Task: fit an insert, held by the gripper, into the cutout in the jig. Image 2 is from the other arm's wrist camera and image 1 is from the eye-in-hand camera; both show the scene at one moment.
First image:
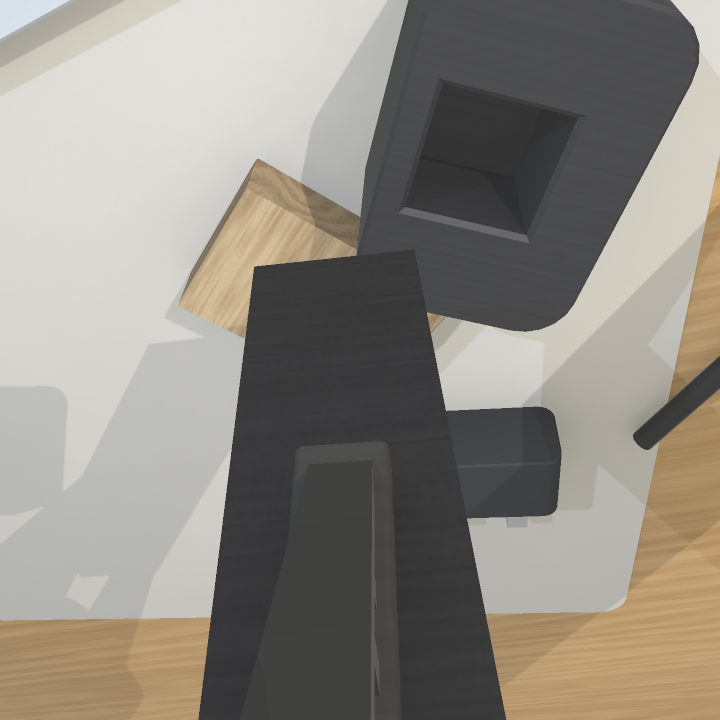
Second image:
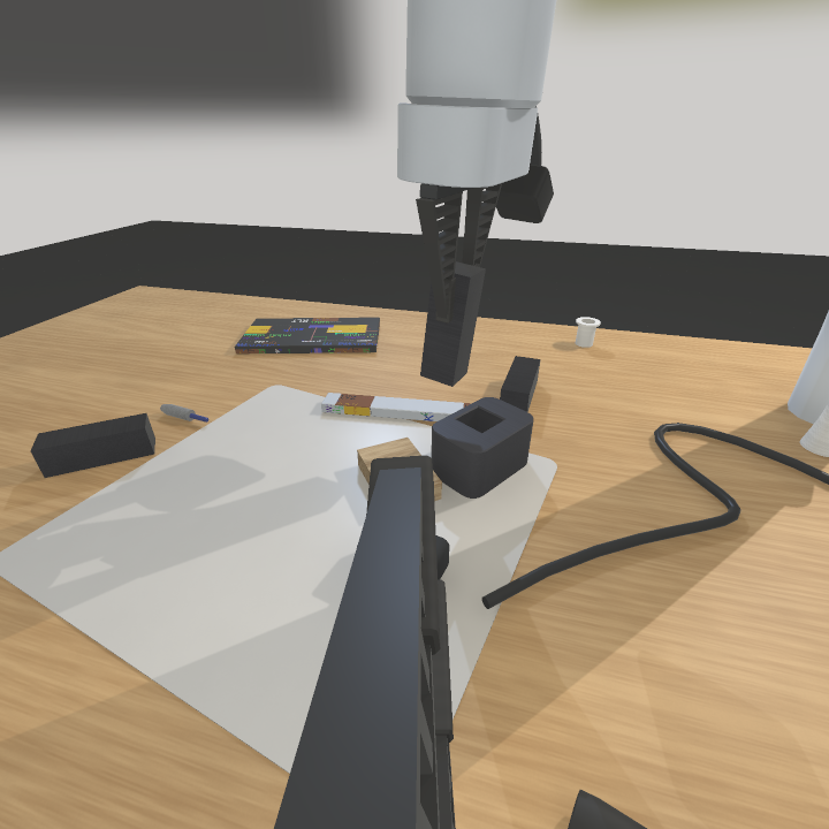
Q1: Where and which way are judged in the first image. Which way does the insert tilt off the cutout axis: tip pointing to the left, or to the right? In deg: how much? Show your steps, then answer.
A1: Tip at x=343, y=322
20 mm back along its center line: x=346, y=411
If it were straight, that would be at x=332, y=415
The difference has a component of 14.7 px to the right
At about 7.41 px/mm, that's 14.7 / 7.41 = 2.0 mm
Its tail end leans asin(2.0 / 20) = 6° that way, so its tip points to the left
=> Left, 6 degrees

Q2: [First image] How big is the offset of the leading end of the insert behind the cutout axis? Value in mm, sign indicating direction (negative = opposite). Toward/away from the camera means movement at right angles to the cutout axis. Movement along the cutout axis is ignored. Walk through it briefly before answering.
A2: The first image: tip at x=343, y=322, cutout at x=487, y=167
The second image: tip at x=443, y=374, cutout at x=479, y=418
Let g be the gap along the axis, d the offset away from the first image's camera, and s the offset to the right in the first image
s ≈ -24.1 mm
In the first image it looks 18.6 mm out along the axis: 0.46 g + 0.87 d + 0.17 s = 18.6
In the second image it looks 27.1 mm out along the axis: 0.85 g - 0.49 d - 0.19 s = 27.1
Solving: g = 31.8 mm, d = 9.3 mm
=> +9.3

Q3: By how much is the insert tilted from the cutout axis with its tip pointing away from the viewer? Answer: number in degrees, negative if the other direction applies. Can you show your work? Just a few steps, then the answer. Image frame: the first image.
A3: If it were straight, the insert would be seen about 39° from end-on
It's seen about 36° from end-on
Its tail end leans 39 - 36 = 3° toward the viewer, so its tip points away from the viewer
=> +3

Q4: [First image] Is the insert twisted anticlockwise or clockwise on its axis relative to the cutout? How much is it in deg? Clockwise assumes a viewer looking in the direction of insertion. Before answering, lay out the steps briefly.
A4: Across its tip, its midline runs from x=268, y=330 to x=418, y=314
Matched to the cutout, that would run from x=267, y=310 to x=415, y=334
So it's rolled about 18° anticlockwise
=> Anticlockwise, 18 degrees

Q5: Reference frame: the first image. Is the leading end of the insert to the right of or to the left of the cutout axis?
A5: Left
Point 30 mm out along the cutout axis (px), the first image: x=503, y=263
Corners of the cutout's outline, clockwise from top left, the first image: x=442, y=85, x=579, y=120, x=526, y=237, x=404, y=209
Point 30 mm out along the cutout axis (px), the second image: x=483, y=379
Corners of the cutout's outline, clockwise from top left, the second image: x=455, y=418, x=478, y=406, x=504, y=419, x=482, y=432
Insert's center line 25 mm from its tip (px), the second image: x=449, y=339
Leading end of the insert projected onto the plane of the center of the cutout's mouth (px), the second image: x=442, y=415
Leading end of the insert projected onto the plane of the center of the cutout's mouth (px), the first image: x=354, y=216

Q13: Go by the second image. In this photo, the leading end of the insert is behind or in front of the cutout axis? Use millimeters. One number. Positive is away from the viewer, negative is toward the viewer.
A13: +1.4

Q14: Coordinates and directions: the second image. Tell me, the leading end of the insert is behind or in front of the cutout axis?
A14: Behind
